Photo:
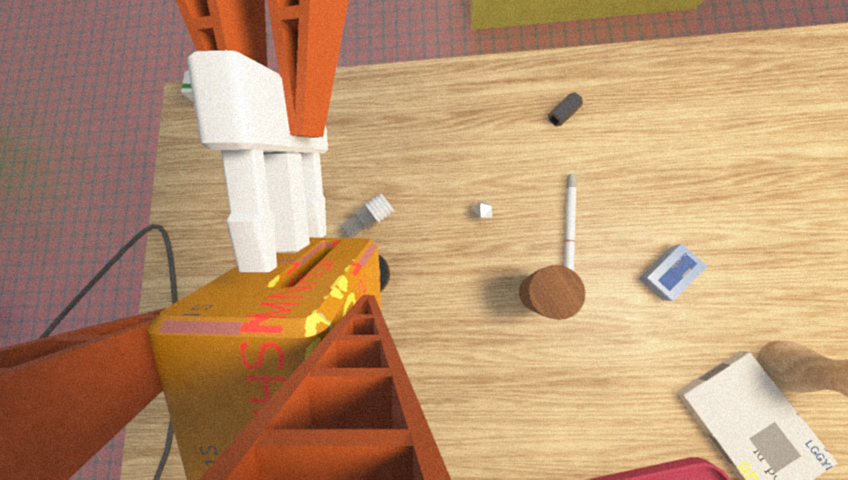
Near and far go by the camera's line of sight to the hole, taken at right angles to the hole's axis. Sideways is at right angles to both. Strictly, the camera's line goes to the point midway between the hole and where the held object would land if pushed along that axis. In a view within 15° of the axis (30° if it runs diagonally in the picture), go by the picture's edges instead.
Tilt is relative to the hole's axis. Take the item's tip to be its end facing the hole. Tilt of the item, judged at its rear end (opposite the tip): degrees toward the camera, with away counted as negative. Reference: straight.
-3°

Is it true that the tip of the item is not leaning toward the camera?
No

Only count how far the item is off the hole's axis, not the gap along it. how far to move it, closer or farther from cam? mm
farther, 11.0 mm

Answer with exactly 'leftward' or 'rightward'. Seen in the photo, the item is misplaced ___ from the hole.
leftward

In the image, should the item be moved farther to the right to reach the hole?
Yes

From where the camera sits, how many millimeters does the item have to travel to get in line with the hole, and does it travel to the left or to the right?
4.3 mm, to the right
